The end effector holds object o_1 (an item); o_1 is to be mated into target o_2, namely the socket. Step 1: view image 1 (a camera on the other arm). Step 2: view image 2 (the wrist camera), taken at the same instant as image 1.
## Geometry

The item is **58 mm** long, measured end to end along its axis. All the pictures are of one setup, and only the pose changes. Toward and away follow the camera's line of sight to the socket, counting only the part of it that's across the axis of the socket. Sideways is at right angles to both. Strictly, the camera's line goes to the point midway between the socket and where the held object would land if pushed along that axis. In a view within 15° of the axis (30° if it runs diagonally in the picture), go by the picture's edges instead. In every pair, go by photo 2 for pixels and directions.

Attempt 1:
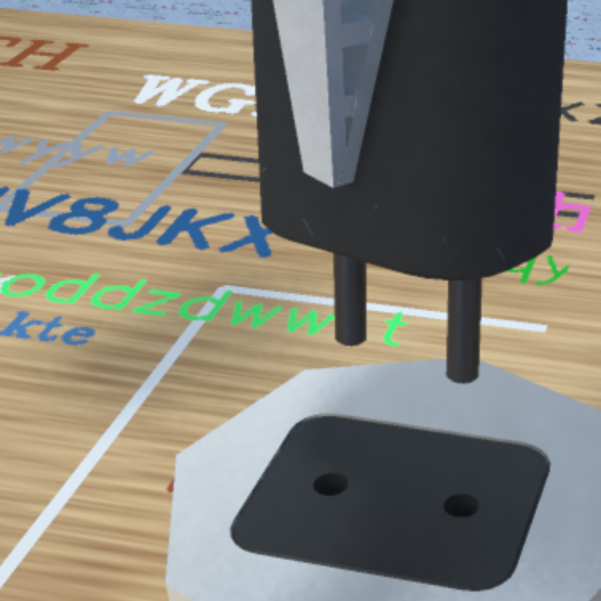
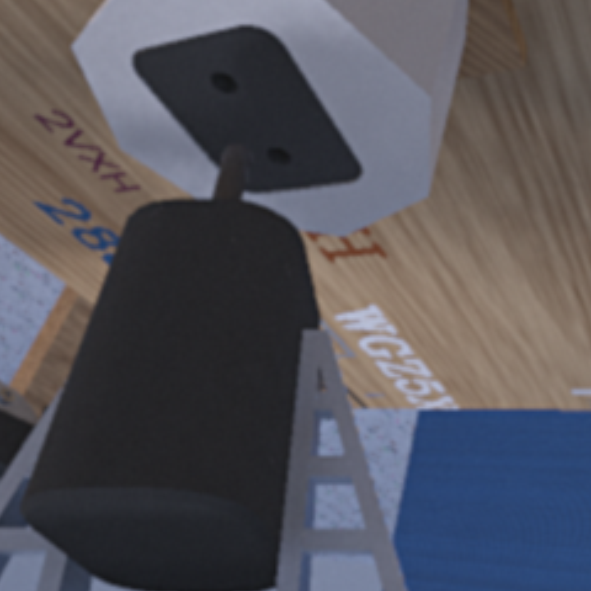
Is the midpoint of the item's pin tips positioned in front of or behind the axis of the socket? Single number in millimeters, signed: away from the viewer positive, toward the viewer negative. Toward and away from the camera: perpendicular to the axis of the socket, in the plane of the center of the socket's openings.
-4.8
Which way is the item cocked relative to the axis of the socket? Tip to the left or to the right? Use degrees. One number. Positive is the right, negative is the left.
-7.0
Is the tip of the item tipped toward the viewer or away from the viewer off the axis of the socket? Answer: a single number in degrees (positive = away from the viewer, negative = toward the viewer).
8.1
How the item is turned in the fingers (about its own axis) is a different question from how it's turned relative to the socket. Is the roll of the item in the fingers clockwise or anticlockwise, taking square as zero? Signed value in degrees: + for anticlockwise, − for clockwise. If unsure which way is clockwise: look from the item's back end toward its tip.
0.0
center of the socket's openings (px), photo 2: [252, 121]
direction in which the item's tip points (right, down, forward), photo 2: [0.00, -0.76, 0.65]
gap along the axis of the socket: 18.4 mm

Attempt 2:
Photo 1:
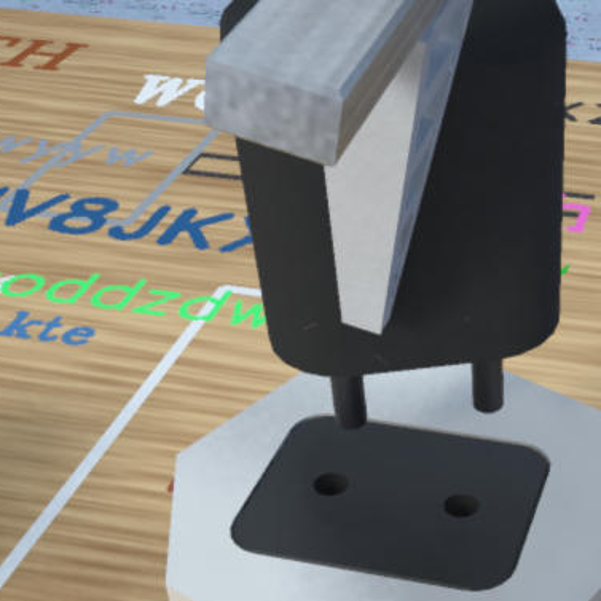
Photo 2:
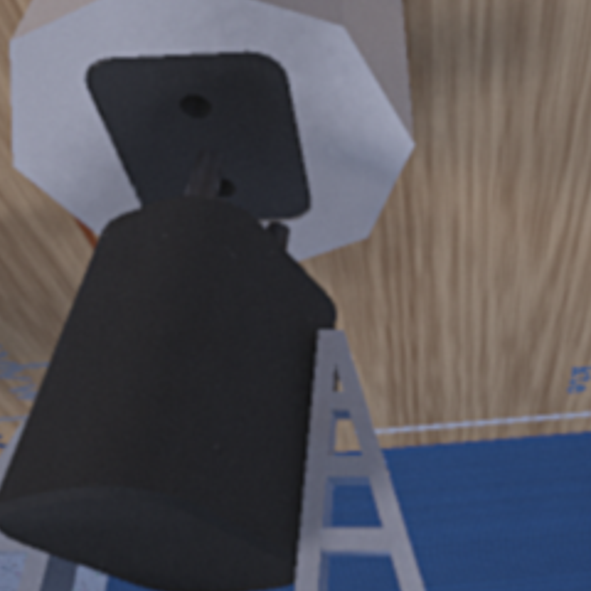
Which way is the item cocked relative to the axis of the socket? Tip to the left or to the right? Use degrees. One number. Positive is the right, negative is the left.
4.1
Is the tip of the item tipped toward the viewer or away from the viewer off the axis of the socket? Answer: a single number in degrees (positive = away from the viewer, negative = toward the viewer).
-2.0
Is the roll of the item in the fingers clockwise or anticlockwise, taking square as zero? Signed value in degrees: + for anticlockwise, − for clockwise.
23.6
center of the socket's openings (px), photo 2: [209, 149]
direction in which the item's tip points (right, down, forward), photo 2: [0.00, -0.76, 0.65]
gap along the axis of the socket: 9.4 mm
